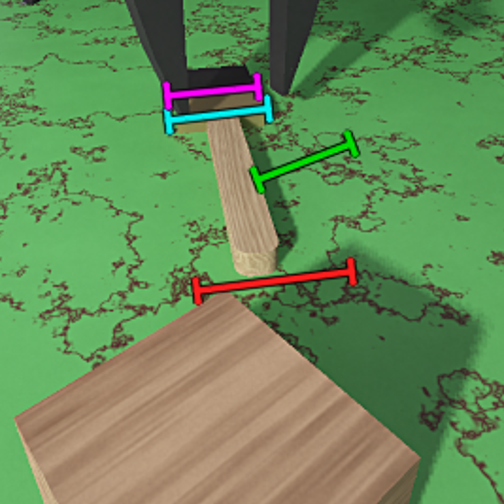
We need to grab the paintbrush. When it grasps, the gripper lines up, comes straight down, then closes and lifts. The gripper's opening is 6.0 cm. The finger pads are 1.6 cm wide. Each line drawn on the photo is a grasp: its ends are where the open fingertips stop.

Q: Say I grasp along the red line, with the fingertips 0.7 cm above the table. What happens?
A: The fingers miss it, and close on air.
